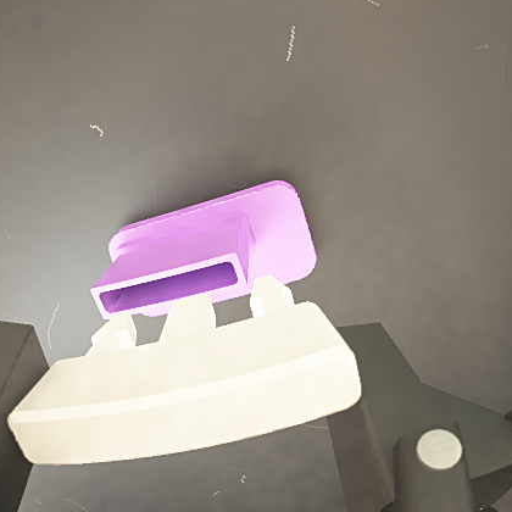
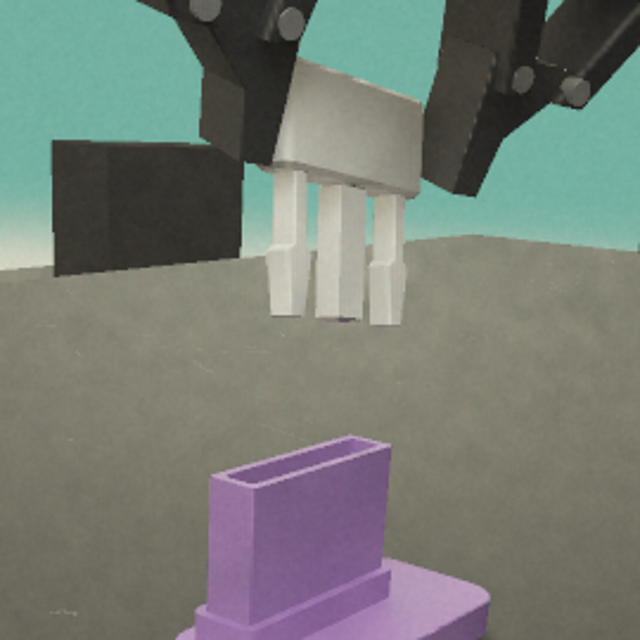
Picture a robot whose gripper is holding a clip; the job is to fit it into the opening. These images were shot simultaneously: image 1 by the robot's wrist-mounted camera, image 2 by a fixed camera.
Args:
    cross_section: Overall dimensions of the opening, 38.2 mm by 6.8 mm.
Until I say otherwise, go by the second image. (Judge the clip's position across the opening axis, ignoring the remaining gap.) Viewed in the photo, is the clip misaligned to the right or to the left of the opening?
Right
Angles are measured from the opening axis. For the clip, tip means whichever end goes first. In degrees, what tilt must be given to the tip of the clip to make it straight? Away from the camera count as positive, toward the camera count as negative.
+12°
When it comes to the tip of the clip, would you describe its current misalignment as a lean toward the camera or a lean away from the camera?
Toward
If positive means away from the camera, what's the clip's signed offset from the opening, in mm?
+13 mm
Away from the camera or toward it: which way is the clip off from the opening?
away
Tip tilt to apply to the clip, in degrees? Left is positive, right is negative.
+2°
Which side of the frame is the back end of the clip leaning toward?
Left
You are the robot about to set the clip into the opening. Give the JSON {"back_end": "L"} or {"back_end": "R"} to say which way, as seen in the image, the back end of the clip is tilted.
{"back_end": "L"}
